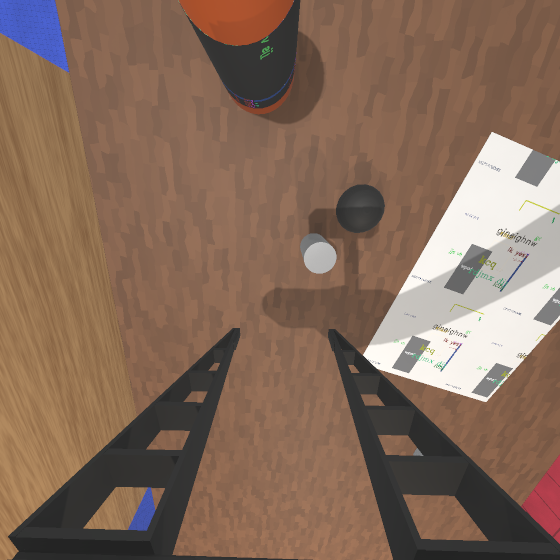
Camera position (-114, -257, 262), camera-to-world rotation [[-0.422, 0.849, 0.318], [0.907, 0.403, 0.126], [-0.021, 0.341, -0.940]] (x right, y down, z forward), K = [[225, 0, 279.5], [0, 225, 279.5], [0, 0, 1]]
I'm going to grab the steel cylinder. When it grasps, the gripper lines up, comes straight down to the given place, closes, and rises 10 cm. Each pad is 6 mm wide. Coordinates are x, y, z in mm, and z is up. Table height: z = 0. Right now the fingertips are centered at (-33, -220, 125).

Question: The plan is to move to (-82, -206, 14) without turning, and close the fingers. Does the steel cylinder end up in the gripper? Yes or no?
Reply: Yes
